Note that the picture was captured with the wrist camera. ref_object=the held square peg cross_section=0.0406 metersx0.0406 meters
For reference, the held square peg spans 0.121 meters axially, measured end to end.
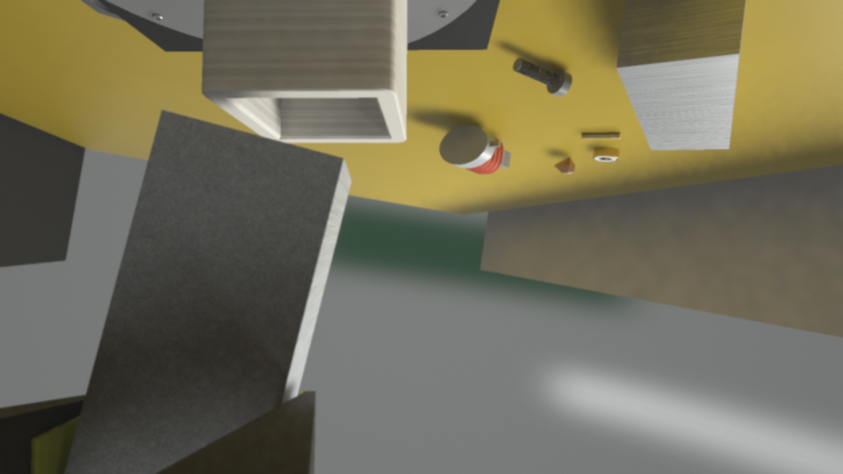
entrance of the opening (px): (320,121)

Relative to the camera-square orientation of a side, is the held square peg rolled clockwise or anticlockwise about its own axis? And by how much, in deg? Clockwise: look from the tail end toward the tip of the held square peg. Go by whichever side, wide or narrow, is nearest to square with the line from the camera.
anticlockwise, 14.2°
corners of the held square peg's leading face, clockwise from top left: (161,109), (343,158), (351,180), (224,147)
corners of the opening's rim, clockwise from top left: (229,99), (374,98), (389,138), (280,138)
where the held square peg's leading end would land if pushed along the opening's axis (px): (276,92)

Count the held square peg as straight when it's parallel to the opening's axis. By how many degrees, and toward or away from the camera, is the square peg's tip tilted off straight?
4.6 degrees, toward the camera.

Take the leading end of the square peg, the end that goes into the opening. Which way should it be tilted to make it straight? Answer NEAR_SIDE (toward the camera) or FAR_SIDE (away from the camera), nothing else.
FAR_SIDE
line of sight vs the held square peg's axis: 82.7°

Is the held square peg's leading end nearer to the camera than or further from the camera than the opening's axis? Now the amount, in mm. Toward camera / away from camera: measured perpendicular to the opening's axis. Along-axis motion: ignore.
nearer, 22.8 mm

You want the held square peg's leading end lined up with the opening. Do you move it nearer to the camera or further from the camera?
further
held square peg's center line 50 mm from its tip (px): (228,331)
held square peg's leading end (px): (274,151)
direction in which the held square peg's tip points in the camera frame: [0.24, -0.97, 0.03]
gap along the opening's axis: 16.3 mm

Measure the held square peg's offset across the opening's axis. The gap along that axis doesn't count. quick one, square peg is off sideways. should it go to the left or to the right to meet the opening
to the right

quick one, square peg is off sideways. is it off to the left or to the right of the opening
to the left

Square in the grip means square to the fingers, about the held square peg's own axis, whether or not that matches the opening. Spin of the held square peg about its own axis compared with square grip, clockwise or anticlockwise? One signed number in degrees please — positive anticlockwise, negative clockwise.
-8.5
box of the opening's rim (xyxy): [229, 98, 389, 138]

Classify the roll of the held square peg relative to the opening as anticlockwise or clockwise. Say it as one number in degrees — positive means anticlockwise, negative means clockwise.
-8.5

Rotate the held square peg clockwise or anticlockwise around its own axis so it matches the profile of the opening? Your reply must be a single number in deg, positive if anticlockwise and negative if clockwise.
8.5
